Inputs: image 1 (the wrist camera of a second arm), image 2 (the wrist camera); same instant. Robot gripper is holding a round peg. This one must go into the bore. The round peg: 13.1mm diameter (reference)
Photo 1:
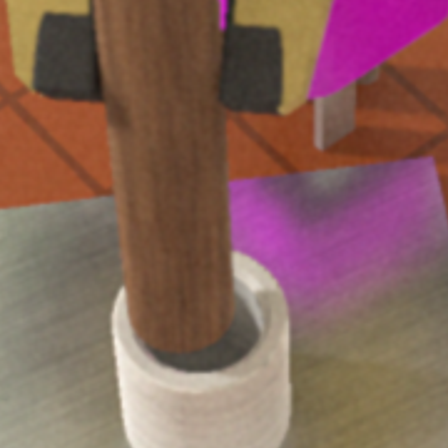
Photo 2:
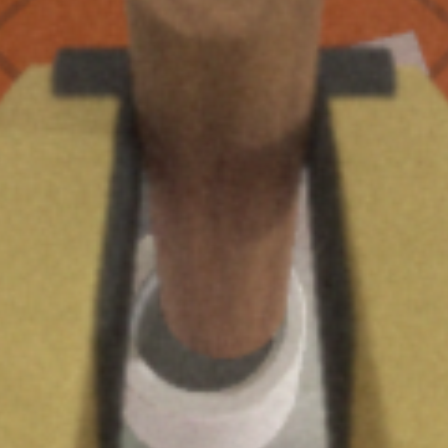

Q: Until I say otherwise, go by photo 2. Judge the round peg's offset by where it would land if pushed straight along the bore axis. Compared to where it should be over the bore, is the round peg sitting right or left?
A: right
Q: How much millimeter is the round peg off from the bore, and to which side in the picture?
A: 2 mm to the right
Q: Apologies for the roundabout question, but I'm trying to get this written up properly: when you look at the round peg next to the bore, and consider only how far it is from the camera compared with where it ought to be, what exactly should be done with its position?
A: Move it closer to the camera
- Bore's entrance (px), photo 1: [200, 315]
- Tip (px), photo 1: [181, 307]
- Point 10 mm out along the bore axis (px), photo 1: [197, 268]
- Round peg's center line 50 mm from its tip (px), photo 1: [160, 39]
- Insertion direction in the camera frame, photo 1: [0.01, 0.66, 0.76]
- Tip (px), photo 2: [223, 295]
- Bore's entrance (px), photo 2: [203, 316]
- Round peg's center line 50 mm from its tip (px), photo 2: [223, 93]
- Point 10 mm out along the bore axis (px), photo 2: [202, 286]
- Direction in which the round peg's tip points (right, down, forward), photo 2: [0.00, 0.49, 0.87]
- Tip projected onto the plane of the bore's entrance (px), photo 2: [223, 304]
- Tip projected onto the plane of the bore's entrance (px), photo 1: [182, 322]
